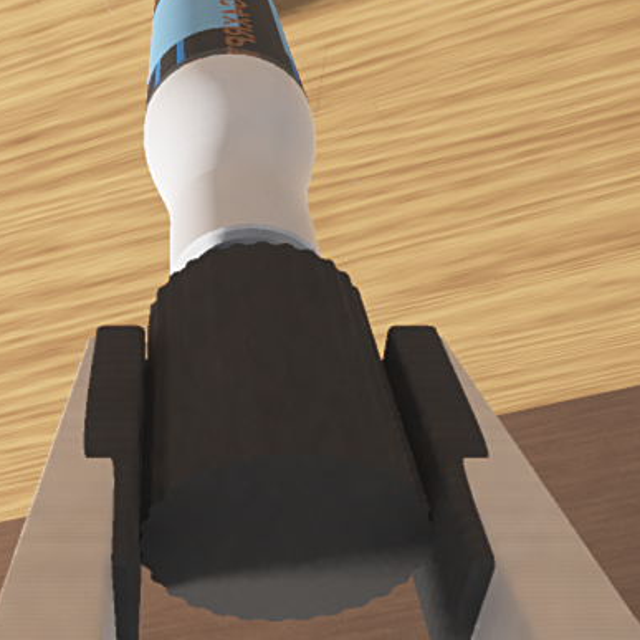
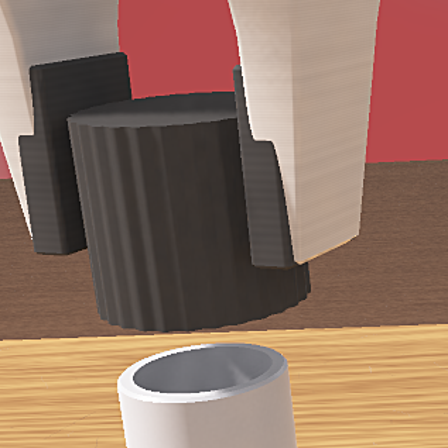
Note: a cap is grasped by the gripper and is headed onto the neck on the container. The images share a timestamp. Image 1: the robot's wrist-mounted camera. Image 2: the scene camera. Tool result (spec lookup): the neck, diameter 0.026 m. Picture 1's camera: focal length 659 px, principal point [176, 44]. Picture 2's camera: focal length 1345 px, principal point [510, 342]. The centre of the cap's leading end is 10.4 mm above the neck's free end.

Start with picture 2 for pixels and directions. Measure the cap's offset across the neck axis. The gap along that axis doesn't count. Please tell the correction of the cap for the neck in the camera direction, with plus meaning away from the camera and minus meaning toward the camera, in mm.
-2.6 mm
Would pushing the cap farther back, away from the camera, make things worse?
Yes
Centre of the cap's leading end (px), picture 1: [255, 324]
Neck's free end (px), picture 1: [248, 286]
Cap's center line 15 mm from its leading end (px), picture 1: [268, 419]
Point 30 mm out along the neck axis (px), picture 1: [271, 470]
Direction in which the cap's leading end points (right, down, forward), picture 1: [0.00, -0.44, 0.90]
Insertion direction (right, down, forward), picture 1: [0.00, -0.44, 0.90]
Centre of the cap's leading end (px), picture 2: [206, 298]
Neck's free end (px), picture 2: [203, 369]
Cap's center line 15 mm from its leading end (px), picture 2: [193, 204]
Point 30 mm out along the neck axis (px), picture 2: [177, 179]
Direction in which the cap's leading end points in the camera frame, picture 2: [0.05, 0.95, 0.32]
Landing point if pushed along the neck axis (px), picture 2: [214, 362]
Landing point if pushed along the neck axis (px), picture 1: [248, 272]
